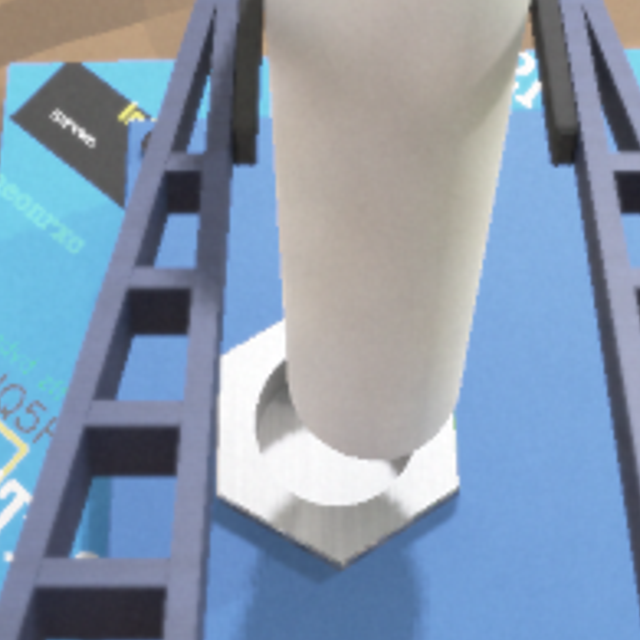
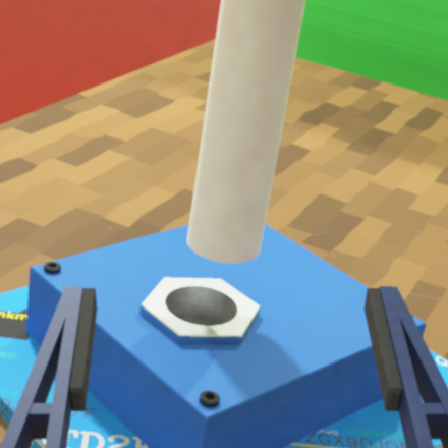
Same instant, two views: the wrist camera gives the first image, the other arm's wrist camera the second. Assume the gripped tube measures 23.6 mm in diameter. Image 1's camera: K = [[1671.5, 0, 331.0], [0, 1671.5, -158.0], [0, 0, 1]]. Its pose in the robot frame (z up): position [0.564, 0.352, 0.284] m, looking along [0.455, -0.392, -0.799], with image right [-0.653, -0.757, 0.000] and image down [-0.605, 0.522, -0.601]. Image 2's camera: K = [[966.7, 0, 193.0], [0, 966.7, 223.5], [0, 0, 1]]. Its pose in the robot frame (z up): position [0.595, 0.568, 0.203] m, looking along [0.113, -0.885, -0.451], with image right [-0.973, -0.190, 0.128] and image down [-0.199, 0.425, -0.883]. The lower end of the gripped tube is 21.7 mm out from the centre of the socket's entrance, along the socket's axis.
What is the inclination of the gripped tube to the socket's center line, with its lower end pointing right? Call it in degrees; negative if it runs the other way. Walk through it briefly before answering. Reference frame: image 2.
Lower end at (223, 244)
50 mm back along its center line: (247, 97)
If it were straight, that would be at (247, 97)
The difference has a component of 0.0 px left
At about 3.38 px/mm, that's 0.0 / 3.38 = 0.0 mm
Its top leans asin(0.0 / 50) = 0° that way
Final answer: 0

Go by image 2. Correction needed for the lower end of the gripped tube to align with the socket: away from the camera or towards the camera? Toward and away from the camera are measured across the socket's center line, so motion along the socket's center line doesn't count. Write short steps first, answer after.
Image 2: lower end at (223, 244), socket at (201, 305)
Image 1: lower end at (374, 372), socket at (336, 420)
Let g be the gap along the axis, d the offset away from image 2's camera, and s the offset to the right in image 2
s ≈ 4.0 mm
In image 2 it looks 20.1 mm out along the axis: 0.85 g + 0.52 d = 20.1
In image 1 it looks 5.0 mm across the axis (right is positive): 0.68 d + 0.73 s = 5.0
Solving: g = 21.8 mm, d = 3.1 mm
Final answer: towards

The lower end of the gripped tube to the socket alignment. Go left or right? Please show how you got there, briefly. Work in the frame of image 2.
Lower end at (223, 244), socket at (201, 305)
Gap along the axis ≈ 21.7 mm
Pushed straight in, it lands at (214, 302)
Its miss has a component of 12.2 px right
Scale that way ≈ 3.05 px/mm
Offset = 12.2 / 3.05 = 4.0 mm
Final answer: left
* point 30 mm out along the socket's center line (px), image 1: (337, 346)
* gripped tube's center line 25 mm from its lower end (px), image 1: (378, 301)
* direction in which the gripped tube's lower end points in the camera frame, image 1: [0.00, 0.60, 0.80]
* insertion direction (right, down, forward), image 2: [-0.13, 0.88, 0.45]
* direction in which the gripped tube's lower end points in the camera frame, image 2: [-0.13, 0.88, 0.45]
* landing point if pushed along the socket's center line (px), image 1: (371, 423)
